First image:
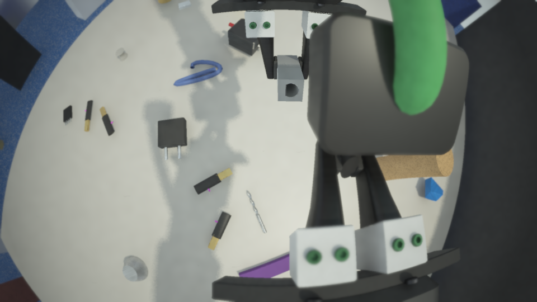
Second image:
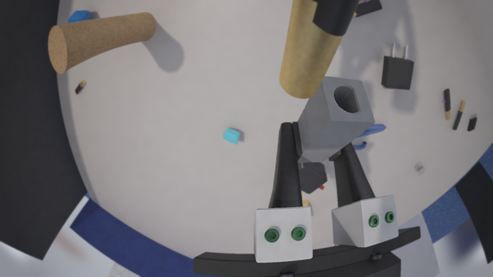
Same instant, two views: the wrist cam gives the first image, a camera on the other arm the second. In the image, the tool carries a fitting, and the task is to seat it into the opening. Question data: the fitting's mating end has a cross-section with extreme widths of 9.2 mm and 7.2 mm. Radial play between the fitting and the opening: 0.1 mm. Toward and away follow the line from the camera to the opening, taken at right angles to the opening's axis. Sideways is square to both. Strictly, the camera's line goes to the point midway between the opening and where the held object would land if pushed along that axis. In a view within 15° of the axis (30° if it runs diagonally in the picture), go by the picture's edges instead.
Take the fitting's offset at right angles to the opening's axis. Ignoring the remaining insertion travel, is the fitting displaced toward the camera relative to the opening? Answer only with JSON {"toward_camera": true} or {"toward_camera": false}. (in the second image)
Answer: {"toward_camera": true}

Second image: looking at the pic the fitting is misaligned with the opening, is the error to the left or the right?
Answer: to the left
